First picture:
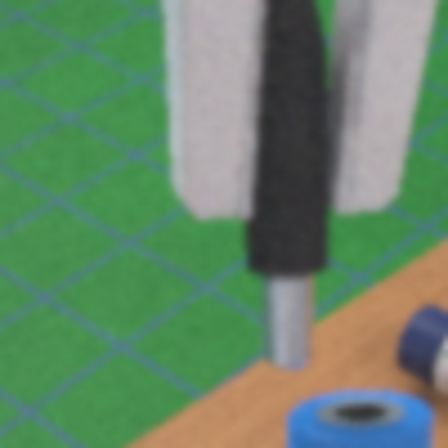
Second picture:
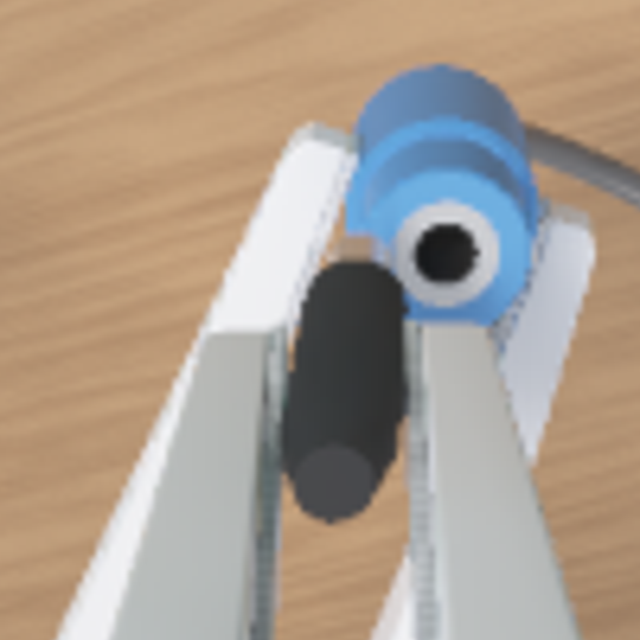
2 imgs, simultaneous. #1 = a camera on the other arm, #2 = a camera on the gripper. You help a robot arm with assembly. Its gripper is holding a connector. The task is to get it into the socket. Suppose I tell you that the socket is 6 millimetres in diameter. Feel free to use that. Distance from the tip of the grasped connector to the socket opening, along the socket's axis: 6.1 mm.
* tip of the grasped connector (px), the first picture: (288, 363)
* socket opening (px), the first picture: (360, 412)
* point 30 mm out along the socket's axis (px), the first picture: (361, 143)
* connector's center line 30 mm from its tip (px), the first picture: (284, 90)
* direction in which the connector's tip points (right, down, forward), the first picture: [-0.03, 0.97, 0.22]
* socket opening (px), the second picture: (445, 254)
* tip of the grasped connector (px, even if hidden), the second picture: (361, 258)
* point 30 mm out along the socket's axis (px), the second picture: (454, 374)
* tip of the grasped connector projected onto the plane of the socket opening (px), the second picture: (362, 238)
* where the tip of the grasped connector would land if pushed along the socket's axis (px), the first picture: (289, 416)
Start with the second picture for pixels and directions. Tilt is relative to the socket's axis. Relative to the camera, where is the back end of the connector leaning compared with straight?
Away from the camera
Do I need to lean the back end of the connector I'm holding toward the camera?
Yes.
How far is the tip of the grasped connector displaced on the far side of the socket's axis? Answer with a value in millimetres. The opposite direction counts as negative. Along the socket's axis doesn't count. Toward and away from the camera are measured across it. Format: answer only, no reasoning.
-2
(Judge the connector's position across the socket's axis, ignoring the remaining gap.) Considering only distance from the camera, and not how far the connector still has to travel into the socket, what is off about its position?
It is too close to the camera
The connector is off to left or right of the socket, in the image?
Left
